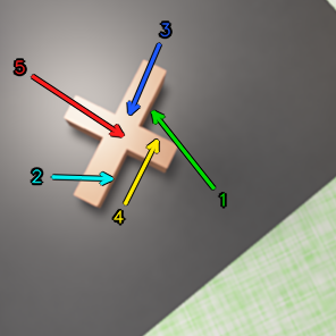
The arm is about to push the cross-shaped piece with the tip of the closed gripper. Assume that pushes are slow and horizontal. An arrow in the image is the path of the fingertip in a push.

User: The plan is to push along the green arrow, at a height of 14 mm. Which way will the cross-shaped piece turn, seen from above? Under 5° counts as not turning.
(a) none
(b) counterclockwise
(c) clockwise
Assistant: b
